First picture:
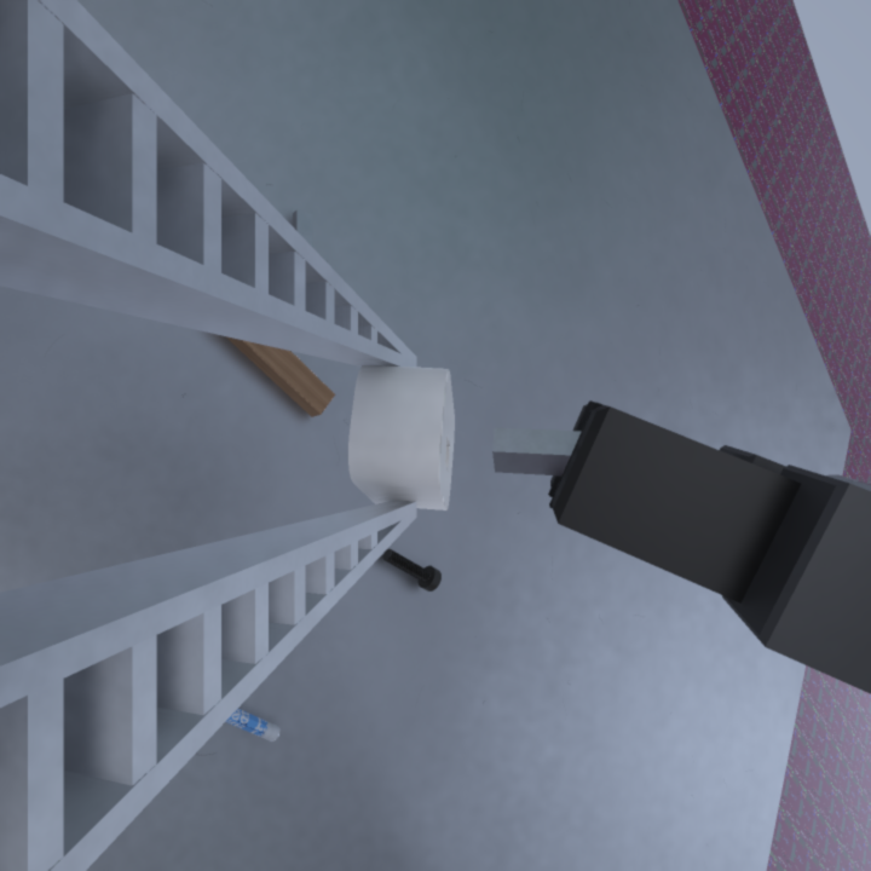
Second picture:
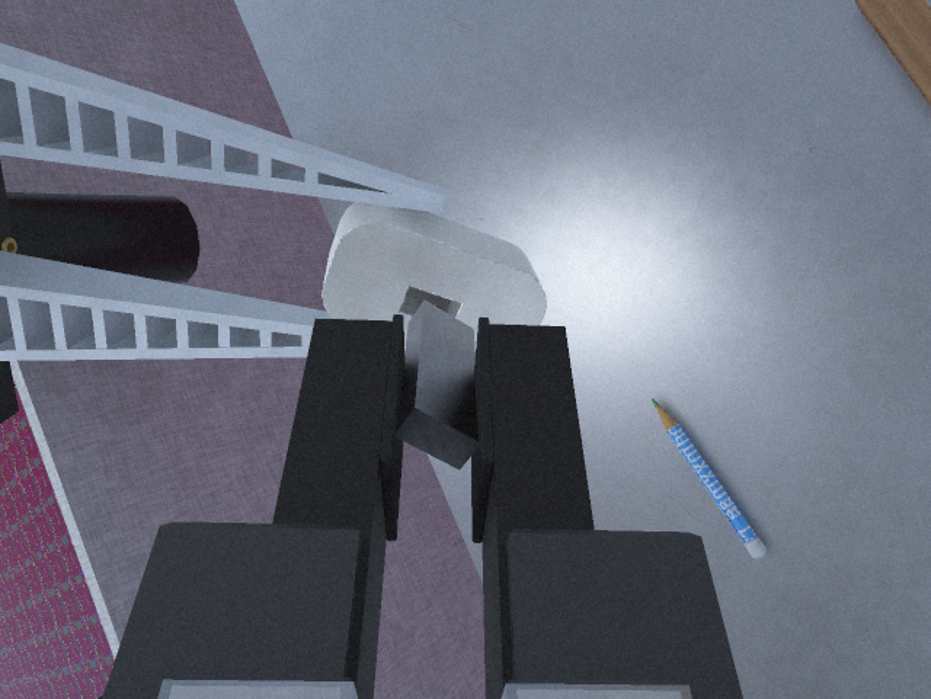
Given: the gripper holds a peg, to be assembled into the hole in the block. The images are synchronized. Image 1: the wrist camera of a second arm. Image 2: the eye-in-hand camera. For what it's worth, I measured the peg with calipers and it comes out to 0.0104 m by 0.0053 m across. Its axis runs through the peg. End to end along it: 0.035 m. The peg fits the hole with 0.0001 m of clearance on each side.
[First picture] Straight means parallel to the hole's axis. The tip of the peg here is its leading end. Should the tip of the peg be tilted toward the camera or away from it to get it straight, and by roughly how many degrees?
Toward the camera, 5°
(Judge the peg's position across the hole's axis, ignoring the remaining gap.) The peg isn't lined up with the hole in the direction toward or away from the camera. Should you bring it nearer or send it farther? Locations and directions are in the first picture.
Nearer
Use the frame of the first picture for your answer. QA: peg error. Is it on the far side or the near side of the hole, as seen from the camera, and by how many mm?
Far side, 1.1 mm
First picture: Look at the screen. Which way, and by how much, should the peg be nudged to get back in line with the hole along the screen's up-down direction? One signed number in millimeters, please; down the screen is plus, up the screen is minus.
+1.2 mm
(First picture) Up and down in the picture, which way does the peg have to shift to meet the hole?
Down
